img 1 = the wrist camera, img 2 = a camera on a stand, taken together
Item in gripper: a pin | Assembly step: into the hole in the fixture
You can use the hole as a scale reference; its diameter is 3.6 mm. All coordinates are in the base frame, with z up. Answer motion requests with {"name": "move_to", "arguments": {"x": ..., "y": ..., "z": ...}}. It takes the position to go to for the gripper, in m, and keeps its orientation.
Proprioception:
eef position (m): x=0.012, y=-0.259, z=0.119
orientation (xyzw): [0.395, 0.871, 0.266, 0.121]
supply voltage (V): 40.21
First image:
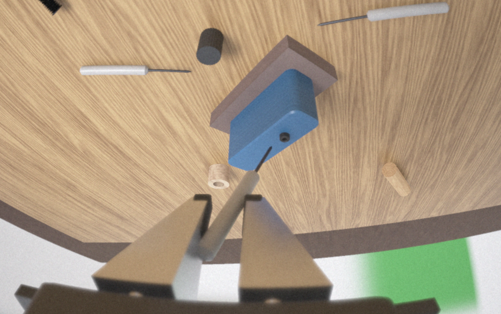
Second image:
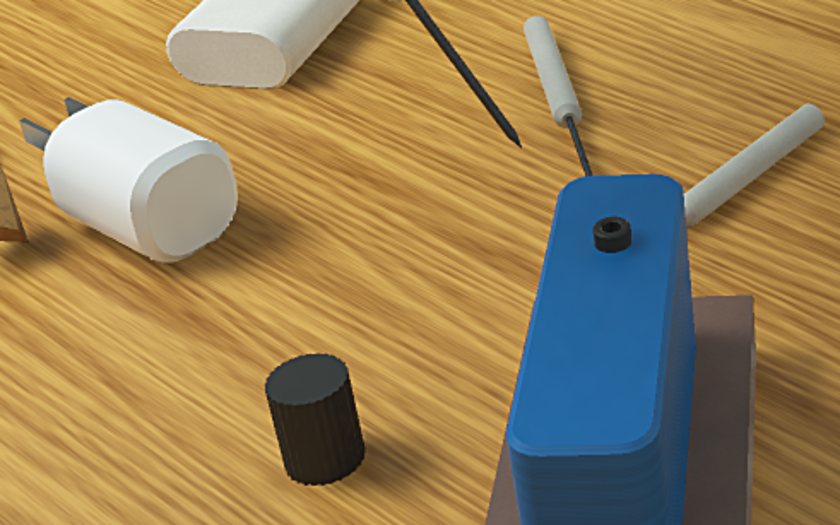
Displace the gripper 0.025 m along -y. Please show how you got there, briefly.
Now at x=0.012, y=-0.259, z=0.119
Move by x=0.000, y=-0.025, z=0.000
x: 0.012 + 0.000 = 0.012
y: -0.259 - 0.025 = -0.284
z: 0.119 + 0.000 = 0.119
Answer: {"name": "move_to", "arguments": {"x": 0.012, "y": -0.284, "z": 0.119}}
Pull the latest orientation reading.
[0.395, 0.871, 0.266, 0.121]
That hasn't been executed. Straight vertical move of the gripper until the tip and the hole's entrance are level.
{"name": "move_to", "arguments": {"x": 0.012, "y": -0.259, "z": 0.105}}
